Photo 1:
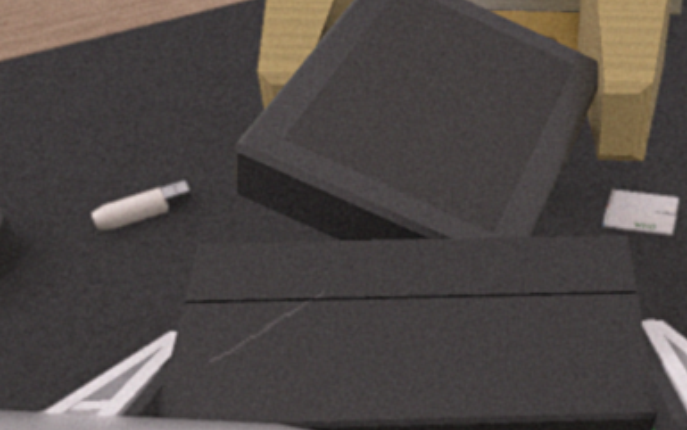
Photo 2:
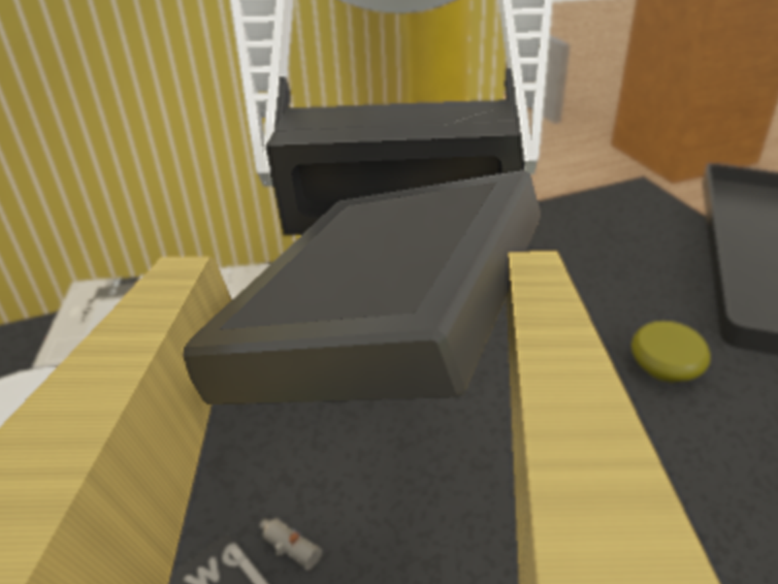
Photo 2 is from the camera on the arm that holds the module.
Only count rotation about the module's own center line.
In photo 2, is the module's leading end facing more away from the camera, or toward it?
away
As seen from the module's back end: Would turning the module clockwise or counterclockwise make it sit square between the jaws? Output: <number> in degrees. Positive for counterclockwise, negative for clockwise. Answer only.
-16
